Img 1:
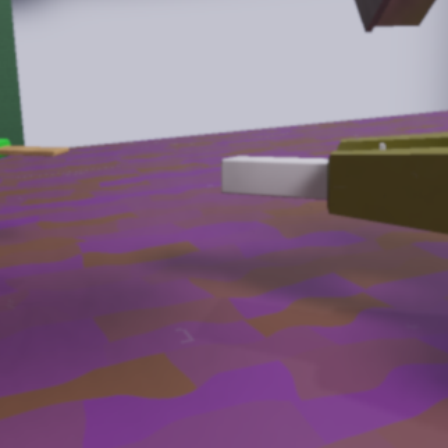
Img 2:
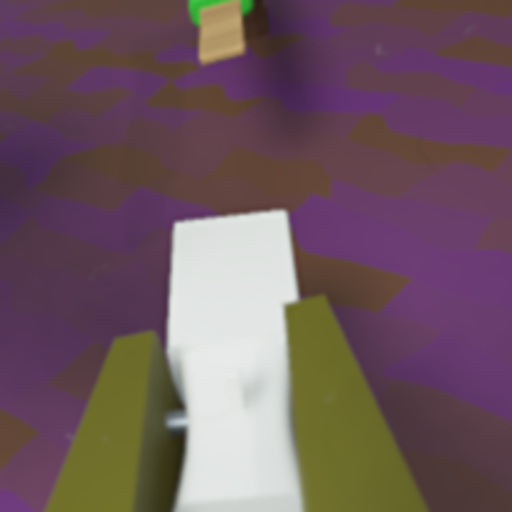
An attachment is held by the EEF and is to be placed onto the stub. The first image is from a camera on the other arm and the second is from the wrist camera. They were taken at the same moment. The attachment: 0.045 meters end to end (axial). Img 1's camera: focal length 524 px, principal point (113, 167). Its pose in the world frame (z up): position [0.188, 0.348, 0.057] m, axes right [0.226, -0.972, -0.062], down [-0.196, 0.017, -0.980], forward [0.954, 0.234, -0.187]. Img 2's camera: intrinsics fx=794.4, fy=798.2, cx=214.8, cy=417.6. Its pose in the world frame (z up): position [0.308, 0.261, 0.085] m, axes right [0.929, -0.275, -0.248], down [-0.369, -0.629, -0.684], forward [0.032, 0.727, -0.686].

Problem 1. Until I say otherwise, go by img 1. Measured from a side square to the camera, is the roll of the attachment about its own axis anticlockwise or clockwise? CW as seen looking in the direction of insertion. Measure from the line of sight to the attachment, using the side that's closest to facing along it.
anticlockwise
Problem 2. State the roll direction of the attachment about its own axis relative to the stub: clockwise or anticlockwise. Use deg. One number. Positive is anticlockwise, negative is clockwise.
-7
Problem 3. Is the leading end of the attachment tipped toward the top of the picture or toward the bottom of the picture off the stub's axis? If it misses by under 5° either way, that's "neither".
neither
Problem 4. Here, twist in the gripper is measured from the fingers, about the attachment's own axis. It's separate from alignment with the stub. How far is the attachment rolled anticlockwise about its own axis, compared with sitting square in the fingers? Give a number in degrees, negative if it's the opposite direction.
-7
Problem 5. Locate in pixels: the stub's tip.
(62, 151)
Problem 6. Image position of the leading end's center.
(229, 174)
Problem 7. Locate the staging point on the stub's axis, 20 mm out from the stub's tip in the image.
(120, 153)
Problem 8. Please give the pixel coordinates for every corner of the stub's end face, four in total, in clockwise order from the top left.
(54, 151), (68, 147), (69, 151), (54, 156)
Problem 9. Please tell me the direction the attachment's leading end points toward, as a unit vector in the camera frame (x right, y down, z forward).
[-0.87, -0.04, 0.49]
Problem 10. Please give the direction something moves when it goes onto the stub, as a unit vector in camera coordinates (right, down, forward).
[-0.87, -0.04, 0.49]
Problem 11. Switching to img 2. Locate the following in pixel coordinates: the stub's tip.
(222, 56)
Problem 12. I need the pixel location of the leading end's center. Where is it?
(233, 243)
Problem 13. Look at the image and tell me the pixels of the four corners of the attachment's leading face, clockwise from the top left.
(173, 221), (286, 209), (290, 264), (183, 275)
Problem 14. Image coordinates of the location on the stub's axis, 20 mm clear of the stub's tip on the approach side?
(224, 106)
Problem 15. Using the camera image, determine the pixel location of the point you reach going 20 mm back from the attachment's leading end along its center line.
(237, 340)
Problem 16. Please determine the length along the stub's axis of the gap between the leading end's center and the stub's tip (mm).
52 mm
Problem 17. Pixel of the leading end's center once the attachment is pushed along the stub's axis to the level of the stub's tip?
(226, 82)
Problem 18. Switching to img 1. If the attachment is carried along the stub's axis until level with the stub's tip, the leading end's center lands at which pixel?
(62, 166)
